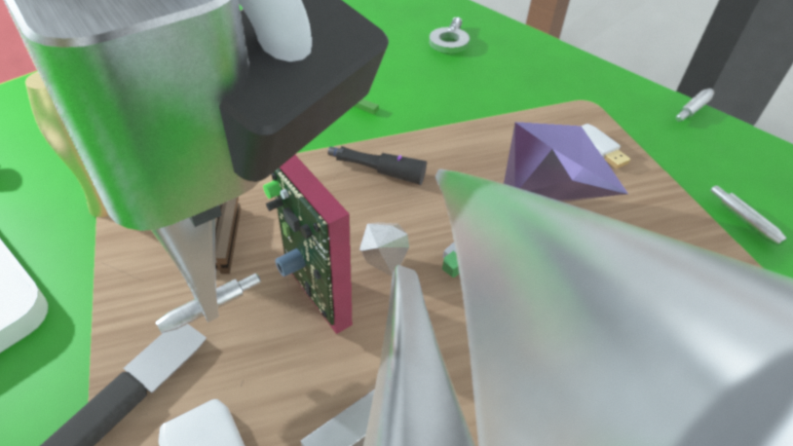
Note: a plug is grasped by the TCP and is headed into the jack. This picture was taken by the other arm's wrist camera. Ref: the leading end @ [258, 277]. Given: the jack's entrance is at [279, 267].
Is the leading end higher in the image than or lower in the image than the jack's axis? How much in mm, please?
0 mm

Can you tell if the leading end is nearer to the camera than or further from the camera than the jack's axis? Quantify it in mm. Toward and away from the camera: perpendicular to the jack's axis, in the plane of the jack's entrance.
Hard to tell from this view: somewhere between 5 mm nearer and 5 mm further. I'd look again from closer, or from another side.

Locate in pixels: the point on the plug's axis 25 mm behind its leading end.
[212, 300]

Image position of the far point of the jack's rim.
[278, 268]

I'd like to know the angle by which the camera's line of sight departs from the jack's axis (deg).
77

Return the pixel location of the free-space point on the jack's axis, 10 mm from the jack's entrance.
[262, 276]

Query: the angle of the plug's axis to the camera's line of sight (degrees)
80

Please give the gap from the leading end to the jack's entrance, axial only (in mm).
12

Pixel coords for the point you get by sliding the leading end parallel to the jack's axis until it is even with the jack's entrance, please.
[279, 267]
